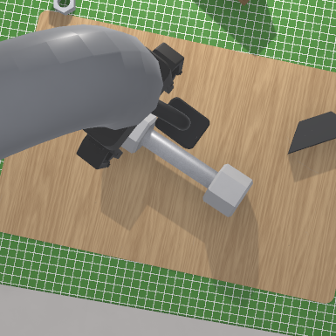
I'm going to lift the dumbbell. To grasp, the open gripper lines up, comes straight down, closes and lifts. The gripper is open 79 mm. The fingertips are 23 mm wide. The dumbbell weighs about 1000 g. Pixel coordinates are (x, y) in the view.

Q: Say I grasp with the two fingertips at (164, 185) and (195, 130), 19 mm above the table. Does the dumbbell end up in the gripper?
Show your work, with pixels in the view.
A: Way in: clear.
The fingers overlap it by 17 mm from their tips.
Width at the pads: 25 mm
Once gripped, the pads press on it head-on.
Weight: about 1000 g
Center of mass: (179, 158), 0 mm horizontally from the middle of where it's gripped
The pads can hold that.
Answer: Yes.
